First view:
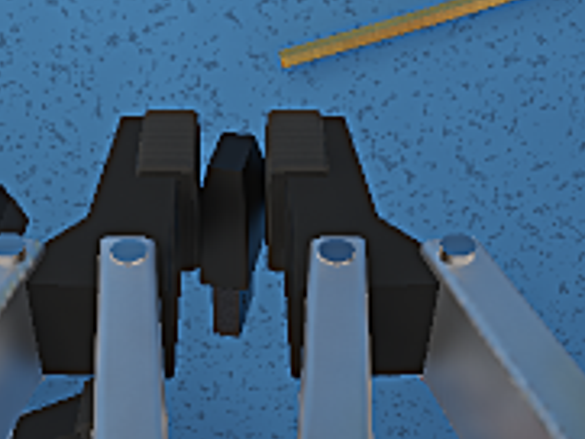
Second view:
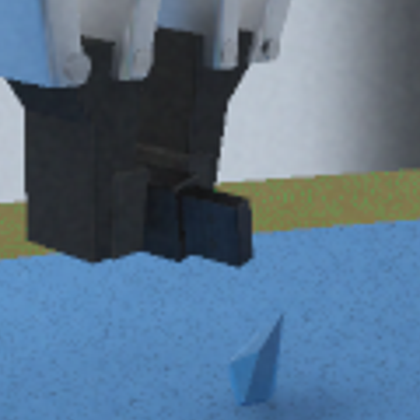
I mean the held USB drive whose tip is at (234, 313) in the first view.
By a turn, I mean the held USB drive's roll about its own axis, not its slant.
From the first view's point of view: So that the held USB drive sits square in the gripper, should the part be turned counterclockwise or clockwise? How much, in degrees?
counterclockwise, 12.6°
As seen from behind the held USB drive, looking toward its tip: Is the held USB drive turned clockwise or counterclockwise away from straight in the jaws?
clockwise
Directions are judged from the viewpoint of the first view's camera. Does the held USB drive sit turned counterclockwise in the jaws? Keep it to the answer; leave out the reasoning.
no
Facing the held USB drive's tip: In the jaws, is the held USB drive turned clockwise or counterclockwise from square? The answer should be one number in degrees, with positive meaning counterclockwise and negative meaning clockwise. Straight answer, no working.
12.6
